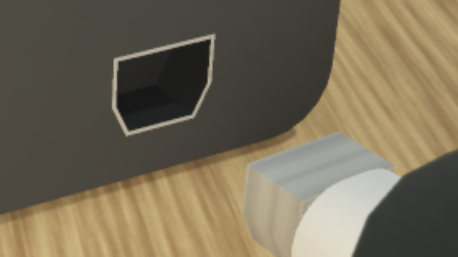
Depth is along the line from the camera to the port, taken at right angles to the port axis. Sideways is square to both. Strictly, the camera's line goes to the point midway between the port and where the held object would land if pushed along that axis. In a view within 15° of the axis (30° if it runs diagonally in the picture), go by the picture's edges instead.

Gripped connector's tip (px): (287, 186)
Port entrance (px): (162, 86)
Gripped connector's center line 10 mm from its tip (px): (337, 220)
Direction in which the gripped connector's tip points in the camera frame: [-0.53, -0.42, 0.73]
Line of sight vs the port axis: 43.2 degrees
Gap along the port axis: 35 mm
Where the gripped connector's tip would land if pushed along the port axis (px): (159, 81)
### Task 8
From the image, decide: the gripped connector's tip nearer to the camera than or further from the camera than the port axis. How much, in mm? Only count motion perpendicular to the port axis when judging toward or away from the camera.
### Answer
1 mm nearer
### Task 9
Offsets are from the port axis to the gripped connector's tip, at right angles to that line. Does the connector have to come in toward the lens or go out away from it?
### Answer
out
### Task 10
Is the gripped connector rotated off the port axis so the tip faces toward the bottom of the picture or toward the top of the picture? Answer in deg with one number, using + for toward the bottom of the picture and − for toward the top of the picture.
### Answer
+4.4
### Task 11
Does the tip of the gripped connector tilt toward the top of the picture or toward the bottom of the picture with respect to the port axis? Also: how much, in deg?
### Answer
4.4 degrees down
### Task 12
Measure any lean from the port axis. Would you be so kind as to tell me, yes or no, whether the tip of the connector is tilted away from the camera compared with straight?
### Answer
No
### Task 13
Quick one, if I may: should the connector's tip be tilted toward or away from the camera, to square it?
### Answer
Away
